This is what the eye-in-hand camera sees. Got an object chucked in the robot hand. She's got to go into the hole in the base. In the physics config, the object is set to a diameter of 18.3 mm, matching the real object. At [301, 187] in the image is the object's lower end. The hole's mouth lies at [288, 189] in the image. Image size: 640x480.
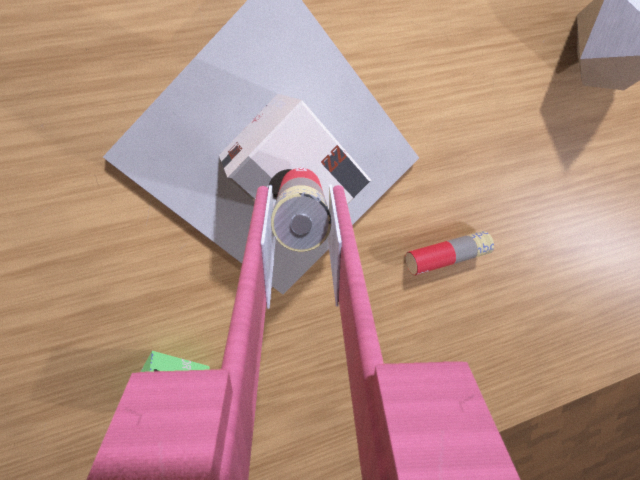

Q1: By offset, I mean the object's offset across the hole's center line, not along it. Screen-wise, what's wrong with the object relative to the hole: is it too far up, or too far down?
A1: It's too far up on the screen.
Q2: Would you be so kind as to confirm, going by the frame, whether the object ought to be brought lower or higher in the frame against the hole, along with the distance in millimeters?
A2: Lower, 1.5 mm
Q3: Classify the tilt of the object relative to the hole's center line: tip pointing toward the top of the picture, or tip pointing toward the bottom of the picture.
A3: down
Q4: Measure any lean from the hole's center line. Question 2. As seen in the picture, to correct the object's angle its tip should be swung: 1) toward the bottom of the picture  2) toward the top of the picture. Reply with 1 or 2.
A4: 2
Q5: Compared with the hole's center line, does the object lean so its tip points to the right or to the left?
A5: right
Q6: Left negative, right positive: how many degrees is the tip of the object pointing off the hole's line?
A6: 15°
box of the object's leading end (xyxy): [281, 167, 320, 206]
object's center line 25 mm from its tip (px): [301, 198]
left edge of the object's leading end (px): [281, 188]
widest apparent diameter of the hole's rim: 41 px
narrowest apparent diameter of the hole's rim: 39 px
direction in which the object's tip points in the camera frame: [-0.05, -0.29, 0.95]
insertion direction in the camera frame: [-0.30, -0.38, 0.87]
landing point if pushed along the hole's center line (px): [298, 185]
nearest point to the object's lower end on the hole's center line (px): [290, 191]
